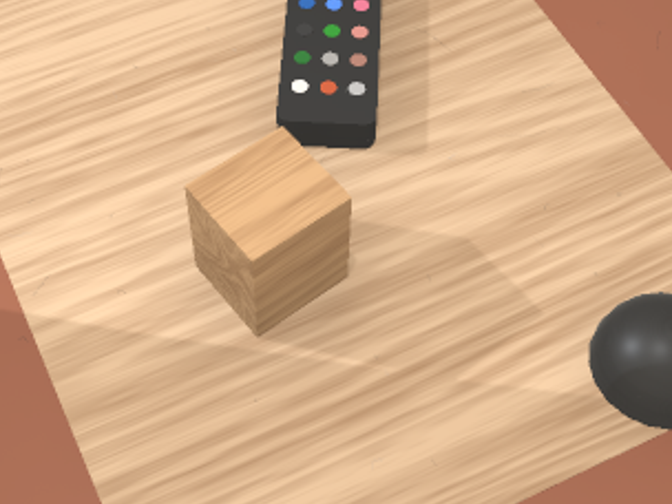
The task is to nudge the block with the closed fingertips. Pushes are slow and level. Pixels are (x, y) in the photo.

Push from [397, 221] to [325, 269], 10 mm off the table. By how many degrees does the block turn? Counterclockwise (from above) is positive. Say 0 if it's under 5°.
-9

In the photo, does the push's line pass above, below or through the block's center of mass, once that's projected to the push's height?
Below it

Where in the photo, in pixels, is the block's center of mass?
[269, 233]

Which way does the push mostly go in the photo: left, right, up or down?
left
